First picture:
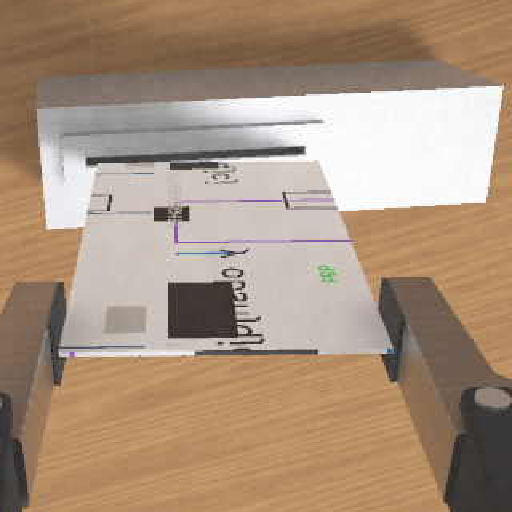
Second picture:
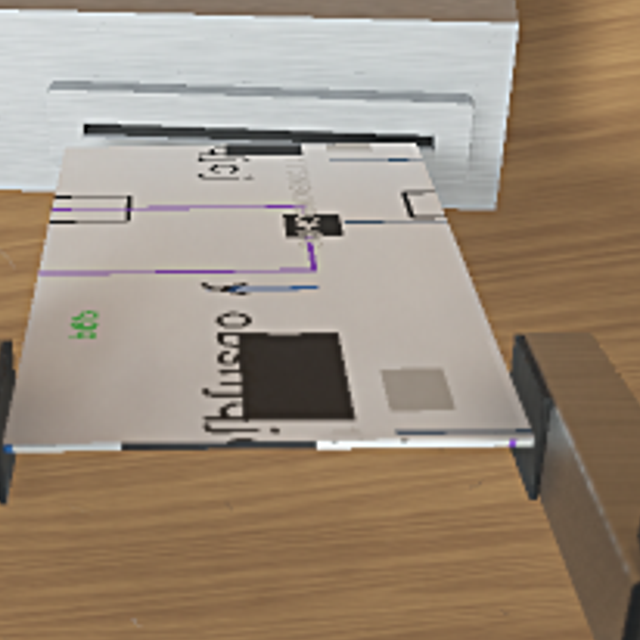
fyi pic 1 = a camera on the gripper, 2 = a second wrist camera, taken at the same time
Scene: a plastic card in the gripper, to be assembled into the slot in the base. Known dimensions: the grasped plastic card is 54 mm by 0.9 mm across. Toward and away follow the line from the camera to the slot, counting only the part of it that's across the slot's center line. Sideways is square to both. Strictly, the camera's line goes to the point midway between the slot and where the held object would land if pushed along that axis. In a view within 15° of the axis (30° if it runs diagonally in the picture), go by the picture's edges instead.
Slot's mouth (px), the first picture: [197, 156]
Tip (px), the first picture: [207, 163]
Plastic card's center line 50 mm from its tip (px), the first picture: [216, 254]
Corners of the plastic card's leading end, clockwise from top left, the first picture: [103, 162], [312, 160], [312, 163], [103, 166]
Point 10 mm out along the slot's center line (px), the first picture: [203, 167]
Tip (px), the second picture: [240, 147]
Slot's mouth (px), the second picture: [255, 136]
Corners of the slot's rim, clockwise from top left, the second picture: [86, 125], [429, 137], [428, 148], [87, 135]
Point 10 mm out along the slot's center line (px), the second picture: [249, 164]
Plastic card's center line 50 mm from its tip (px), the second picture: [253, 290]
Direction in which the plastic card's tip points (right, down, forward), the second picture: [0.01, -0.52, 0.85]
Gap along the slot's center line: 5 mm
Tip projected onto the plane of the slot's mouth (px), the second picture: [243, 133]
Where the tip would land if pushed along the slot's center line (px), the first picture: [204, 157]
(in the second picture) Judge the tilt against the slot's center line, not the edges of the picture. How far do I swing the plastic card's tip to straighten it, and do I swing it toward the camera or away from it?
6°, toward the camera
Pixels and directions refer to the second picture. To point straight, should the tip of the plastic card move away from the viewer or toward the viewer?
toward
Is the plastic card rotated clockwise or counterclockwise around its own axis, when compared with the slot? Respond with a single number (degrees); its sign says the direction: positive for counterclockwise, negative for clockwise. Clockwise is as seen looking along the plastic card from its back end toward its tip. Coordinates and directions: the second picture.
0
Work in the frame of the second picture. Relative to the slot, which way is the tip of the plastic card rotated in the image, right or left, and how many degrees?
Left, 7 degrees
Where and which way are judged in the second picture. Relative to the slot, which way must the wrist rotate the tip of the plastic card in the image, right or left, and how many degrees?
Right, 7 degrees
